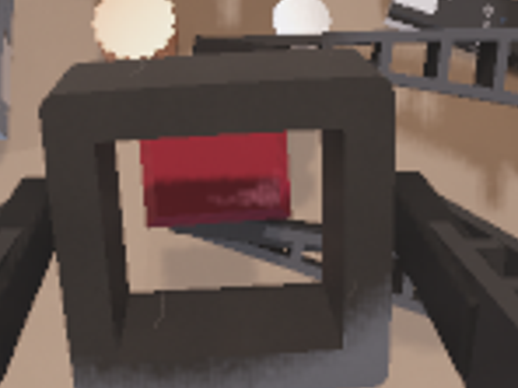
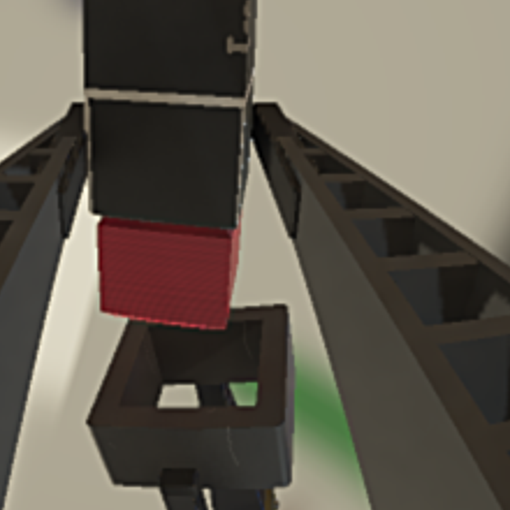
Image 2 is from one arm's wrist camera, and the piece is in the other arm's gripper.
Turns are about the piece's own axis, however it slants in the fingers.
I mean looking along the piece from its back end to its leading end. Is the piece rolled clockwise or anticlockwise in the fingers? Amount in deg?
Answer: 2 deg anticlockwise
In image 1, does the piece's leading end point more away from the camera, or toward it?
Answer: away
